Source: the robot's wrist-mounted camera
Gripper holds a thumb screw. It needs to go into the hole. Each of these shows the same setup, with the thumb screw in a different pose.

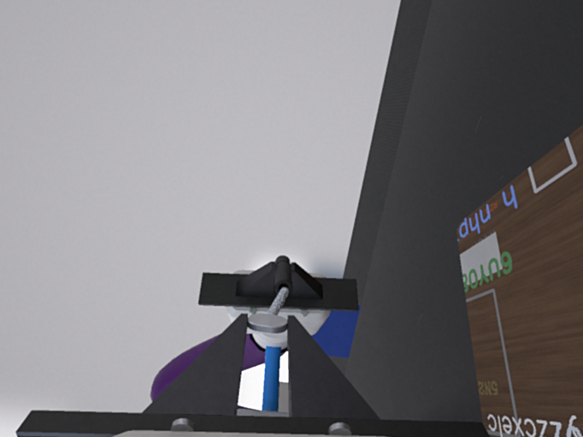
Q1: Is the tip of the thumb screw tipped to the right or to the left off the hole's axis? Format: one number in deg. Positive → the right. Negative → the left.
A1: 11
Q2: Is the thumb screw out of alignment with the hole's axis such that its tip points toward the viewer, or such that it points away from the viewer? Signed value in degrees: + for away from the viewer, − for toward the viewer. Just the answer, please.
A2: 10
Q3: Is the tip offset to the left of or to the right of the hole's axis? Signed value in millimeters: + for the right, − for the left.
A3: 0.4
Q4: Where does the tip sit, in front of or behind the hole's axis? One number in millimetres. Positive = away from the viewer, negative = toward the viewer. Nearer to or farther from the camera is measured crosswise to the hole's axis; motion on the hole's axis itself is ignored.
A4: -1.8
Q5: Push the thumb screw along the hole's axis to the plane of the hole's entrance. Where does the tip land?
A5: (284, 284)

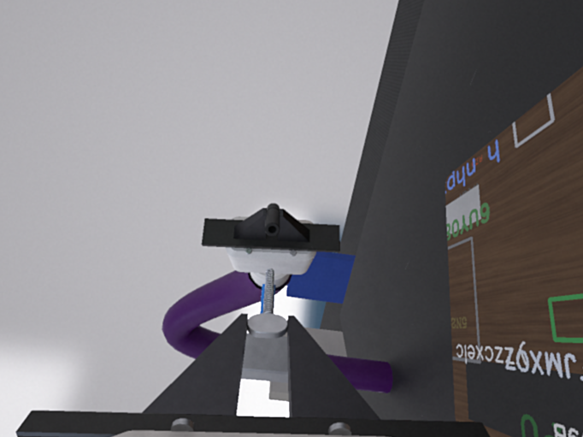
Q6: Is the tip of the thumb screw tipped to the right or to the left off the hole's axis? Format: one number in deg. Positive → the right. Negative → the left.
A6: 0
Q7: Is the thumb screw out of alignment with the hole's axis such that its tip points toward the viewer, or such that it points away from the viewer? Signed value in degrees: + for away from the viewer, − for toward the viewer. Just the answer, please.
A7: 0
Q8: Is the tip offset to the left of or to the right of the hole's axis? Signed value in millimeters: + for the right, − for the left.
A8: 0.0
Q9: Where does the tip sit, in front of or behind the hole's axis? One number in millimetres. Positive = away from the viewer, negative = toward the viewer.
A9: 0.0
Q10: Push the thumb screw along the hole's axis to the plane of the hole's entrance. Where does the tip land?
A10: (272, 229)

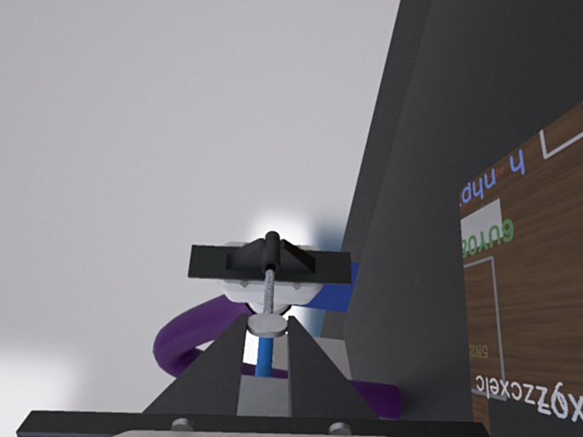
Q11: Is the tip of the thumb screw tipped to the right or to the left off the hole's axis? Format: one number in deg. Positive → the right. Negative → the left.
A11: 0
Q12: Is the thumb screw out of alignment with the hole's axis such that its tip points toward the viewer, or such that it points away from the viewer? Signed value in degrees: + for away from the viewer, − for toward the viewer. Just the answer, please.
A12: 1
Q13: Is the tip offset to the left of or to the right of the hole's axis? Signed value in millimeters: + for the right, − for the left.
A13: -0.2
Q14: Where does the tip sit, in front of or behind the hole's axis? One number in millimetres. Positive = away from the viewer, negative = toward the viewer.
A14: 1.2
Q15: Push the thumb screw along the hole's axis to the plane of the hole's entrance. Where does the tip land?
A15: (270, 270)

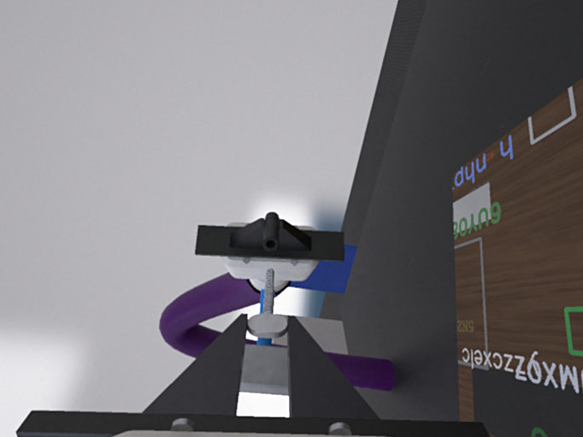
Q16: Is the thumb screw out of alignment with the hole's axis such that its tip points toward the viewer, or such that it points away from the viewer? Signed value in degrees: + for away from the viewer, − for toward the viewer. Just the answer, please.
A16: 2
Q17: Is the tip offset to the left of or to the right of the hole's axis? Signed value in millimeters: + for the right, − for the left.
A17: 0.3
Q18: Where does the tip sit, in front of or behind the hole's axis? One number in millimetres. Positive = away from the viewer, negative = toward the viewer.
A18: 0.1
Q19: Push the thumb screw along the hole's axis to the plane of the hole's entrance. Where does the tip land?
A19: (271, 244)

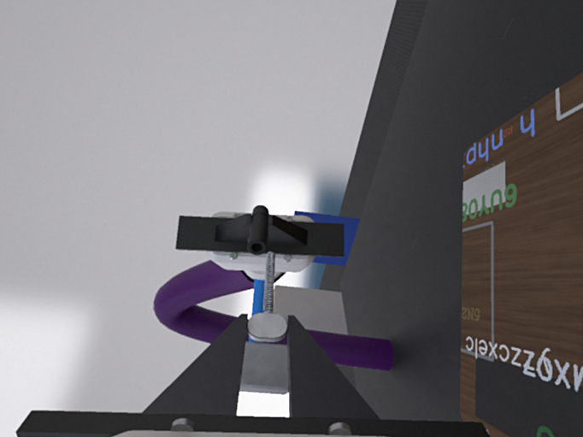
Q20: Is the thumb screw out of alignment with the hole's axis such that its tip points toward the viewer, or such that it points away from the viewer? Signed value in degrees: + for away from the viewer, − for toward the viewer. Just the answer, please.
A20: -10
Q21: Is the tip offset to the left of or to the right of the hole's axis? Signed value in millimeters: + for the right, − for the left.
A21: 6.4
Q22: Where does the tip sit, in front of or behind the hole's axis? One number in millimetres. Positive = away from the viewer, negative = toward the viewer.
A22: 1.7
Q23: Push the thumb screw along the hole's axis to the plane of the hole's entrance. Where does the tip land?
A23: (270, 252)

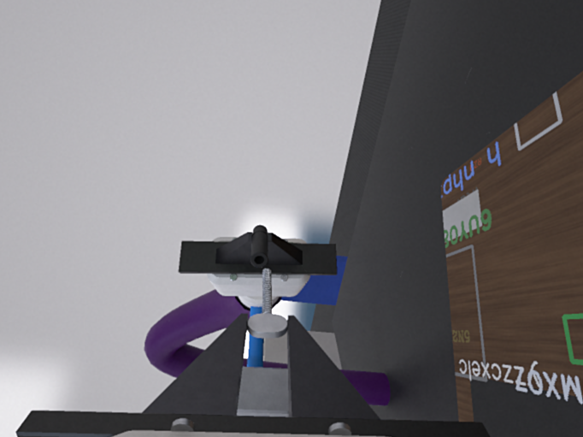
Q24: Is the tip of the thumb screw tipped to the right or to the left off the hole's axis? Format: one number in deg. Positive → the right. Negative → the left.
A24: 0
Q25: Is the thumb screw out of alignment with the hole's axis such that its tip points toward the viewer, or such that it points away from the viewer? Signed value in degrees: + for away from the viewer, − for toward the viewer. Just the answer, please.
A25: 0
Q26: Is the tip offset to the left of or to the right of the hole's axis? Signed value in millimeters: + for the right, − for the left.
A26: 3.6
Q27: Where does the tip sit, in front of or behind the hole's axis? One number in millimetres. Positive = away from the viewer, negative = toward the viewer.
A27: -0.3
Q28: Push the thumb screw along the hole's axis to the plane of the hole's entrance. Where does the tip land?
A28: (266, 259)

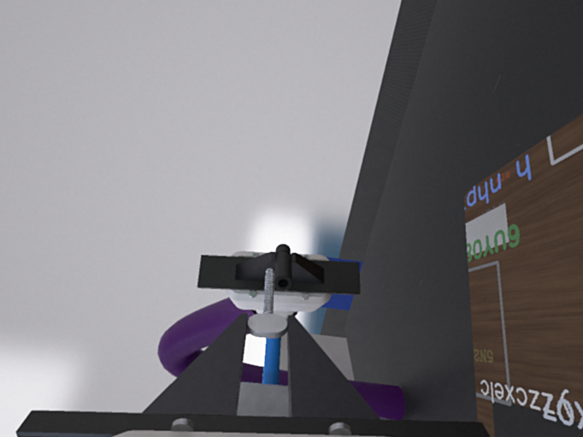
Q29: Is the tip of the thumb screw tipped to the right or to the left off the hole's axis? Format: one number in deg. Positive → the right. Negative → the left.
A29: 0
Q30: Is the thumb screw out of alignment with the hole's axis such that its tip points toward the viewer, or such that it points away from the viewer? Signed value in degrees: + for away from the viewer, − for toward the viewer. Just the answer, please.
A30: 0
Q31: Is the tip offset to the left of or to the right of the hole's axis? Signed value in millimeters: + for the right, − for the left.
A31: -6.3
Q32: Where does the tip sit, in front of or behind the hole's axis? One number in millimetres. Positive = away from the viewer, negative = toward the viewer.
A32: -6.5
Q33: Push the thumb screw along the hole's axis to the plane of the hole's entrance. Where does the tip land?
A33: (270, 271)
